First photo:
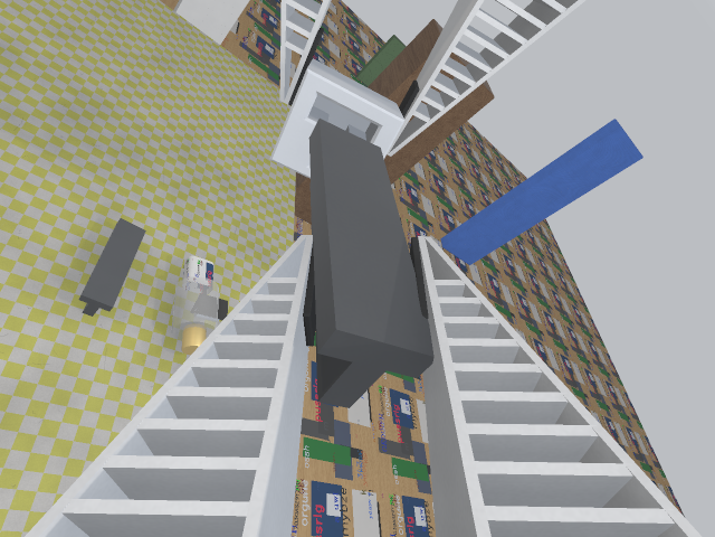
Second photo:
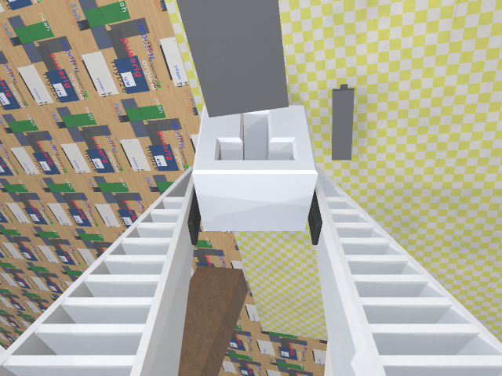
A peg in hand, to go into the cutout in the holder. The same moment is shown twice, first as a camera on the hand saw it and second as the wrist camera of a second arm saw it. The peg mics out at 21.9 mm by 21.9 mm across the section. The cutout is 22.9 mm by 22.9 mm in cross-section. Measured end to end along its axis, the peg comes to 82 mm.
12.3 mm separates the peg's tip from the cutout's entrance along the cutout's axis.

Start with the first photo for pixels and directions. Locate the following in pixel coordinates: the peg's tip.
(334,161)

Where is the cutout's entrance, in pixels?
(334,142)

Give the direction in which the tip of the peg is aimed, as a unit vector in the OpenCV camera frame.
[-0.10, -0.68, 0.73]

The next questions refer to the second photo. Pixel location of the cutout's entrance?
(255,133)

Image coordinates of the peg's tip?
(250,95)

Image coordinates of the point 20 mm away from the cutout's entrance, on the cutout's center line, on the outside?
(256,75)

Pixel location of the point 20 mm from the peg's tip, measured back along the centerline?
(237,21)

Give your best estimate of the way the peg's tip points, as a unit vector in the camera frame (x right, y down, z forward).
[0.17, 0.76, 0.63]

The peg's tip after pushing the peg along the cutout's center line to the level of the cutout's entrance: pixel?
(250,128)

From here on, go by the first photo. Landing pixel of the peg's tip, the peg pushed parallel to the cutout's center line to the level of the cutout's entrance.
(335,150)

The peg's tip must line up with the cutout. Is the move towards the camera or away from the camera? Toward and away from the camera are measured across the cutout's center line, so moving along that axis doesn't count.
towards

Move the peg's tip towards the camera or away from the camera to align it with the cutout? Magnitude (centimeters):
towards, 0.3 cm

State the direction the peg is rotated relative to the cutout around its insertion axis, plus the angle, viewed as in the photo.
clockwise, 1.9°

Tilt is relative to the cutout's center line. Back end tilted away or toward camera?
away

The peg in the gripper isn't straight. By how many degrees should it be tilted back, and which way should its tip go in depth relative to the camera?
12.1°, tip away from the camera

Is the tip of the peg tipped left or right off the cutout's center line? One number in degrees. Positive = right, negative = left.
-5.8

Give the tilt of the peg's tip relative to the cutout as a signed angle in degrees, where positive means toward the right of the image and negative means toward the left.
-5.8°

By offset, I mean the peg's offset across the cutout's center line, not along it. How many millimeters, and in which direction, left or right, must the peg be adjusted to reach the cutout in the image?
1 mm, left

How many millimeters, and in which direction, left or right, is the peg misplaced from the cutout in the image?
1 mm, right

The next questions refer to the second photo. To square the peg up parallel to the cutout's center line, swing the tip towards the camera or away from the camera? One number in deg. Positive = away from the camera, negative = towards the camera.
9.3

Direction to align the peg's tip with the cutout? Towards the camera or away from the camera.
towards

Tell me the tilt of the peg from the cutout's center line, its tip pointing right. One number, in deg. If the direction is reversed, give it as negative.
9.7

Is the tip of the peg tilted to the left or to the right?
The tip is tilted to the right.
